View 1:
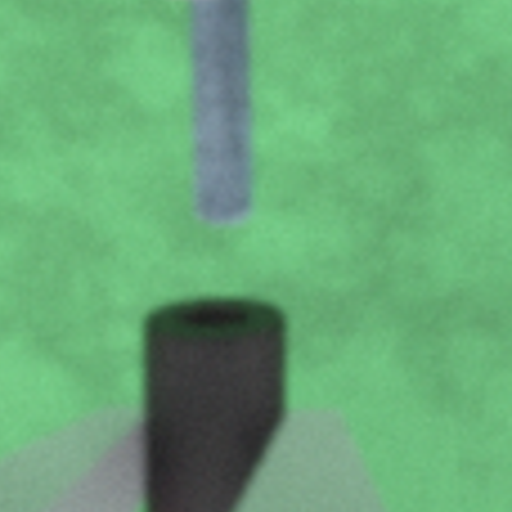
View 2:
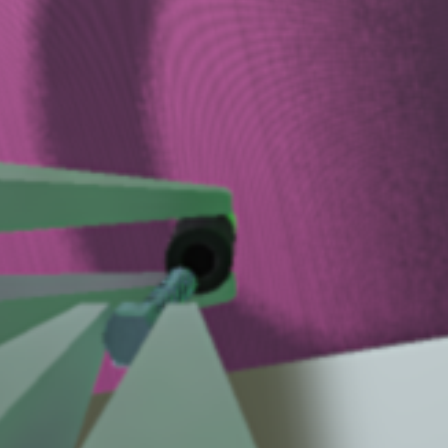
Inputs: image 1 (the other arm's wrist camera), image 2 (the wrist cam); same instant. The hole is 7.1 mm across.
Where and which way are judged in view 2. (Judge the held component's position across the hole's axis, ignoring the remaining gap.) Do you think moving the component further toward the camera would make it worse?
No

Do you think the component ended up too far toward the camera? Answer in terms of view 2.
No

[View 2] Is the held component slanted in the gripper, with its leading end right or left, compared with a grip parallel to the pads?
right

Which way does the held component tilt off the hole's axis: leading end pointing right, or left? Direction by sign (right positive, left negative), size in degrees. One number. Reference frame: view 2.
+10

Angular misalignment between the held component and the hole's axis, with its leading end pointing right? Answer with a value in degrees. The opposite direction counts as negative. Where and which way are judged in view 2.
+10

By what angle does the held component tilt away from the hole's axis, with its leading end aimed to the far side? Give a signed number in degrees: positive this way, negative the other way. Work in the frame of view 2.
-3

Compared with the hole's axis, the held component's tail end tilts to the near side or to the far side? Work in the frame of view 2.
far side

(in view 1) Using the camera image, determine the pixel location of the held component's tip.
[224, 212]

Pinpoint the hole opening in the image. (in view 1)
[215, 315]

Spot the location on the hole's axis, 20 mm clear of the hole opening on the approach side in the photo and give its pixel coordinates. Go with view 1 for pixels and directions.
[215, 116]

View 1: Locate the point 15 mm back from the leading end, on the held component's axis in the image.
[221, 67]

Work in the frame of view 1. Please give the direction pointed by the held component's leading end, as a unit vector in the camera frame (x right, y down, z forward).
[-0.01, 0.97, 0.24]

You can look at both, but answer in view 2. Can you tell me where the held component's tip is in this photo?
[181, 282]

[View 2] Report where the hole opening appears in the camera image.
[198, 261]

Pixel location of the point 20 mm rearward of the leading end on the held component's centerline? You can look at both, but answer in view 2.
[151, 316]

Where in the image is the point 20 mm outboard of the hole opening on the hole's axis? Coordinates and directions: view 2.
[191, 289]

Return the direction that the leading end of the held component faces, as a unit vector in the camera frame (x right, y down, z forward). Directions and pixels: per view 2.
[0.18, -0.04, 0.98]

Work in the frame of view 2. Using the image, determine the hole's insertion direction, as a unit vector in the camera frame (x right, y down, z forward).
[-0.01, -0.03, 1.00]

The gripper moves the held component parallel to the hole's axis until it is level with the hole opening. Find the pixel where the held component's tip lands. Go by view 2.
[186, 267]

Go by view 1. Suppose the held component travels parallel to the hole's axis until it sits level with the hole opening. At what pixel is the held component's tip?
[224, 323]

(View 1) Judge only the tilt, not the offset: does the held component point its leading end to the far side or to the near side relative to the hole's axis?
far side

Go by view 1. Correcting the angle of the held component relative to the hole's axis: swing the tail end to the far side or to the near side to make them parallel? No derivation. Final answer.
far side
